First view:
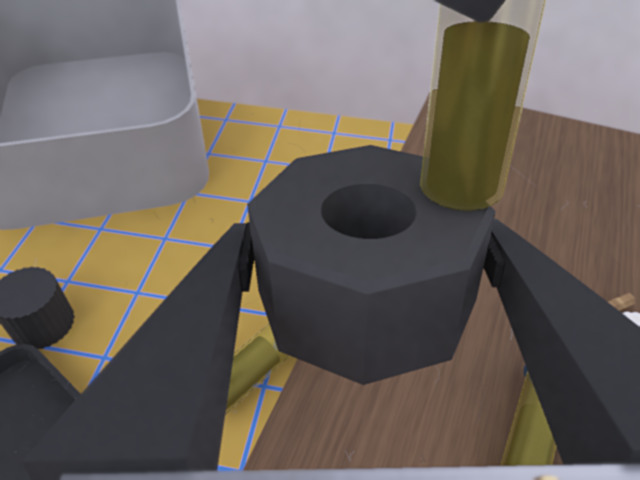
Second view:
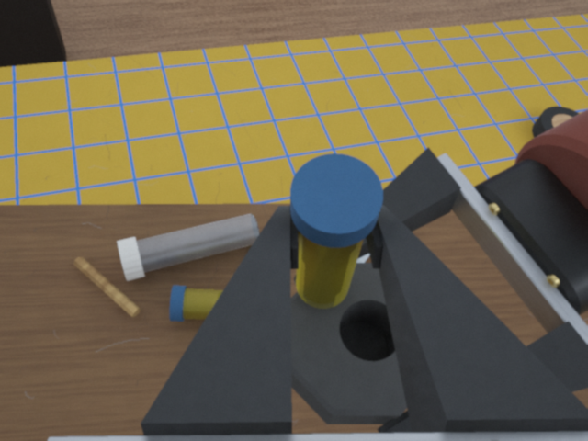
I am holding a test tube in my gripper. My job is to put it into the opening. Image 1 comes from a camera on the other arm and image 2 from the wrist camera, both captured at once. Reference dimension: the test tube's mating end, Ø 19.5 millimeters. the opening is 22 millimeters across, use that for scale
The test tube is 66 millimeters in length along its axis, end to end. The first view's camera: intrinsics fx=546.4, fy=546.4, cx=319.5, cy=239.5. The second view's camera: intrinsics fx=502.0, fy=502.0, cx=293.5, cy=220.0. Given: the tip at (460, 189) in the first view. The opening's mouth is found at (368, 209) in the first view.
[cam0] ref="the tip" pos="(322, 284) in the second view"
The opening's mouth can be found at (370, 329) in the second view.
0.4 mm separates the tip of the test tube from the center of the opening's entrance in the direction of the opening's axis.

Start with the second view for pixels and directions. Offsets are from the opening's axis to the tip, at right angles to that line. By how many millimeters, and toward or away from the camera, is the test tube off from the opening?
10.5 mm away from the camera.
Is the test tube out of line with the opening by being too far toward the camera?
No
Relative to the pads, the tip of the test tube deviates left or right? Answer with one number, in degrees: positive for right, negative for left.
0
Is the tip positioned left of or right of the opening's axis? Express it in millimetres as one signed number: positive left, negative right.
21.2
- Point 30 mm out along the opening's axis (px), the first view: (373, 85)
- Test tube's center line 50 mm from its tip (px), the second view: (332, 221)
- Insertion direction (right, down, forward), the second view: [0.00, 0.46, 0.89]
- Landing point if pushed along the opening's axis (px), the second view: (322, 284)
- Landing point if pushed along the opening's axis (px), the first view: (460, 191)
